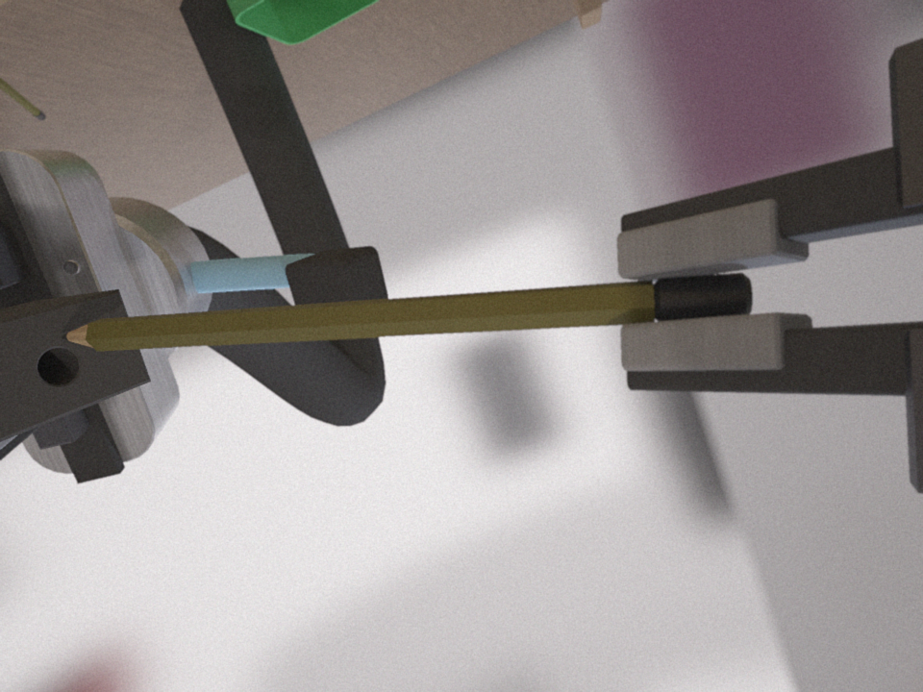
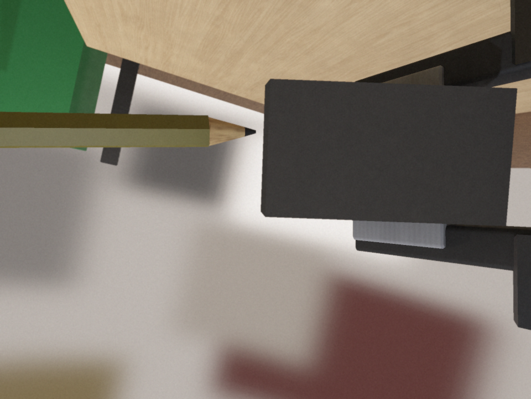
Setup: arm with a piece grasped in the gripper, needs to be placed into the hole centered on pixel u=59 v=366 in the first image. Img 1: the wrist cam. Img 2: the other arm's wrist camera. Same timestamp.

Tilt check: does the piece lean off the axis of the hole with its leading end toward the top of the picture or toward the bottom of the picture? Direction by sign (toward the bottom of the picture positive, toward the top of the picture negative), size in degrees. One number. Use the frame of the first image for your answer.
1
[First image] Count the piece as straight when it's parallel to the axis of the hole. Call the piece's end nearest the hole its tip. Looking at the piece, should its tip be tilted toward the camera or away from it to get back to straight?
away
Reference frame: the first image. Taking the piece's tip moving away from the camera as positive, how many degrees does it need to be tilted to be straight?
15°
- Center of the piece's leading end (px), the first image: (62, 337)
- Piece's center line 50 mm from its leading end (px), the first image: (238, 326)
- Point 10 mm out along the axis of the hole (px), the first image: (80, 366)
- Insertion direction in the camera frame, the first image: [-0.85, 0.02, 0.53]
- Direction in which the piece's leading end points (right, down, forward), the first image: [-0.95, 0.04, 0.30]
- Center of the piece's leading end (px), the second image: (255, 131)
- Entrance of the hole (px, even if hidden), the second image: (262, 160)
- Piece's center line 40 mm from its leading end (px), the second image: (73, 130)
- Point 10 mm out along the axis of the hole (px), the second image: (223, 158)
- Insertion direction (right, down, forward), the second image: [1.00, 0.04, 0.00]
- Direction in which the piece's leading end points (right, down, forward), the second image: [0.97, -0.04, 0.25]
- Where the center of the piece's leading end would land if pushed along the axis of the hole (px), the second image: (263, 132)
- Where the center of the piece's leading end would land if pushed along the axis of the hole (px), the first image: (58, 337)
